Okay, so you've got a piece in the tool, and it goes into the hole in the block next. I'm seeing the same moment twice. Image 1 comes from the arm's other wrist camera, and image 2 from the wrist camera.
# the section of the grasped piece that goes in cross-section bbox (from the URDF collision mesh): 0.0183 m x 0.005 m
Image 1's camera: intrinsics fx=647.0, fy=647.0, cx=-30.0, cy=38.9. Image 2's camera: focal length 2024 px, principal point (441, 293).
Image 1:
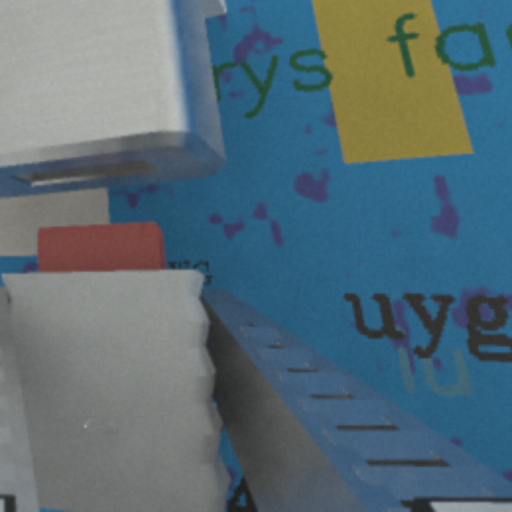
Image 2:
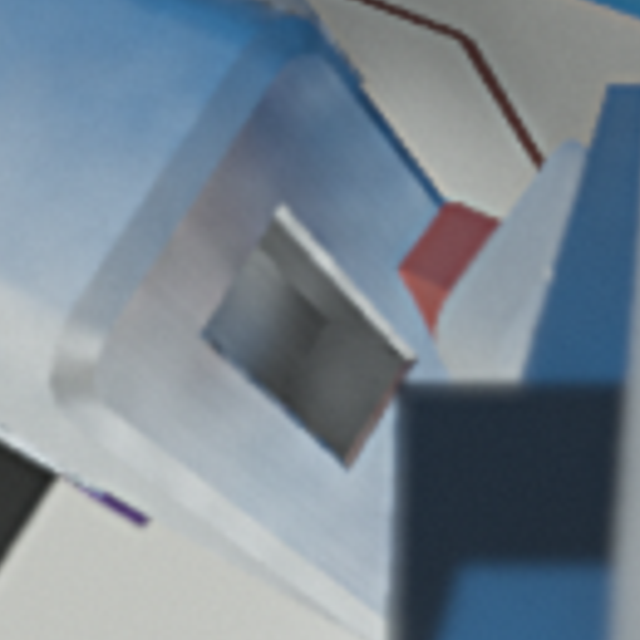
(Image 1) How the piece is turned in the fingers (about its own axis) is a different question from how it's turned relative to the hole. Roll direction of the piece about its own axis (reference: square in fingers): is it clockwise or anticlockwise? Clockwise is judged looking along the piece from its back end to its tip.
Anticlockwise

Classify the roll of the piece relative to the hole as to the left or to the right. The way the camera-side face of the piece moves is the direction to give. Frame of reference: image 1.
Right

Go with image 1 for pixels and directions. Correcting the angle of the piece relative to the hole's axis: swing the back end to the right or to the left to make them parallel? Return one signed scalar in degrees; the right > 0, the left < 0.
0

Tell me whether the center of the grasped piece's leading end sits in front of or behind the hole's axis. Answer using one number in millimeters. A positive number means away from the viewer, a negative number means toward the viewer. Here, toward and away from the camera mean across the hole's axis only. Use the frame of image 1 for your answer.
+5.1

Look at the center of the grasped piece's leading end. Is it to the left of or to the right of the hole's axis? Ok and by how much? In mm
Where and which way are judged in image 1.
1.9 mm right

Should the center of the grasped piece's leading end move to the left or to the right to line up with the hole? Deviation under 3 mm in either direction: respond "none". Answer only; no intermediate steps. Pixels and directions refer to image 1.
none

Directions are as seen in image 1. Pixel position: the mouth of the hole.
(82, 174)

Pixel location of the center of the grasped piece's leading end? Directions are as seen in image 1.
(98, 226)

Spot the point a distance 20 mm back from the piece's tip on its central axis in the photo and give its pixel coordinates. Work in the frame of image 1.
(108, 372)

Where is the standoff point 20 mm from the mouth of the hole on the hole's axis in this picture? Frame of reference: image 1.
(91, 317)

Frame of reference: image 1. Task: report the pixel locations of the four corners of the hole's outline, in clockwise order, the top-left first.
(10, 176), (141, 161), (157, 171), (32, 185)

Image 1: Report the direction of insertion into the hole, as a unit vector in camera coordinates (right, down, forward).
[0.01, -0.91, 0.41]

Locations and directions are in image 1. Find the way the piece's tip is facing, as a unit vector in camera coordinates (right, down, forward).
[0.01, -0.91, 0.41]

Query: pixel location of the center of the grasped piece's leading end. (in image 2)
(461, 317)

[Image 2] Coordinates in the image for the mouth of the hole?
(317, 348)

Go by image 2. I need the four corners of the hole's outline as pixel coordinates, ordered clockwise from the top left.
(280, 216), (412, 361), (350, 462), (207, 332)

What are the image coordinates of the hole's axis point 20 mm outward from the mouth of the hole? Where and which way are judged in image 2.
(598, 487)

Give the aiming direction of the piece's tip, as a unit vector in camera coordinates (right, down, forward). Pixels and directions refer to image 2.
[-0.79, -0.36, 0.49]

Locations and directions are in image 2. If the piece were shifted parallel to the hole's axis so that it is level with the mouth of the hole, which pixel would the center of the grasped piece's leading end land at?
(366, 273)

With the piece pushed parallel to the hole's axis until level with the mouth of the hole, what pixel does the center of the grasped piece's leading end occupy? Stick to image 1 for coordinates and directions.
(95, 180)
